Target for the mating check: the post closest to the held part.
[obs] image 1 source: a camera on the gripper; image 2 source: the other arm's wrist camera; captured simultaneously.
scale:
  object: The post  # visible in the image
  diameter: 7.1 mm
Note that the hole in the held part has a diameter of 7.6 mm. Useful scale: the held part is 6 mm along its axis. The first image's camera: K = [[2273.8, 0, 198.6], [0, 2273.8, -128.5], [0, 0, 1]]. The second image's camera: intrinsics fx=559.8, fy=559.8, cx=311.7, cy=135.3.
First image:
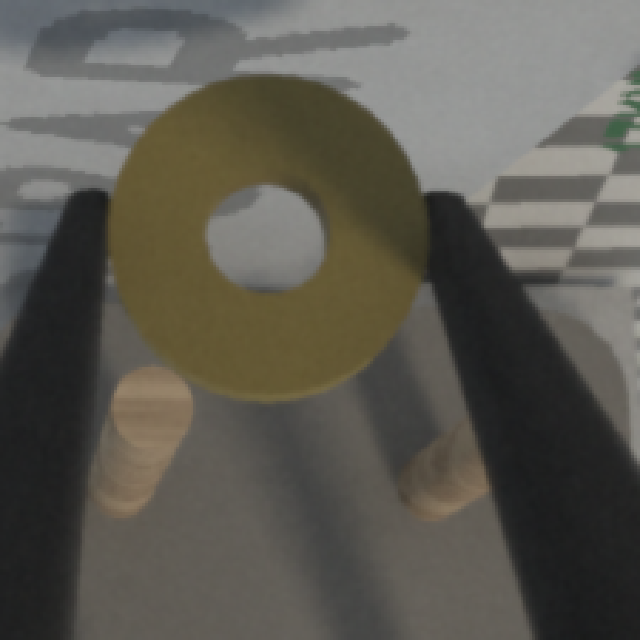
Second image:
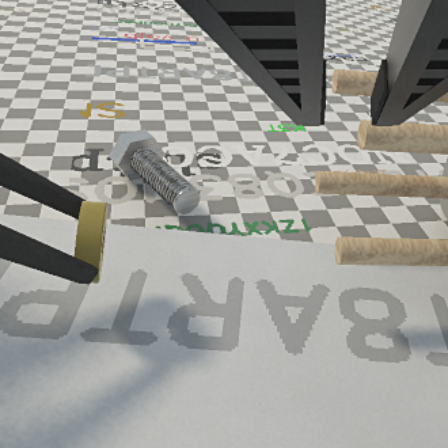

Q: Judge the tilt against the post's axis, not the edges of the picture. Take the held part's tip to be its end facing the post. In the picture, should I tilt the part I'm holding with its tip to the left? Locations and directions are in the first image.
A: Yes
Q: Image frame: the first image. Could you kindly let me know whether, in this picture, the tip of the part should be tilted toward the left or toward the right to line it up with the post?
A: The tip should be tilted toward the left.
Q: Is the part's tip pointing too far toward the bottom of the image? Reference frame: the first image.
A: No
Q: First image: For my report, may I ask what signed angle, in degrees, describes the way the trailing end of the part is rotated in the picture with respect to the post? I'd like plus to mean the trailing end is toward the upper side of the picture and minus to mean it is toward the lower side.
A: -4.1°
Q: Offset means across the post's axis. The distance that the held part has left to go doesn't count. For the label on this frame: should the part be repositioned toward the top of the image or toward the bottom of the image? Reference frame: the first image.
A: Bottom
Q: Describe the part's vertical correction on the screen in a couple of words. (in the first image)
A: Move it down
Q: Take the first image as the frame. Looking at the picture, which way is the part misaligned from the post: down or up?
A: Up
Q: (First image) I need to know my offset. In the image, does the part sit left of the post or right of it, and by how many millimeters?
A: Right of it, 3.2 mm
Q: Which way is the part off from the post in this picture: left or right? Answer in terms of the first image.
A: right
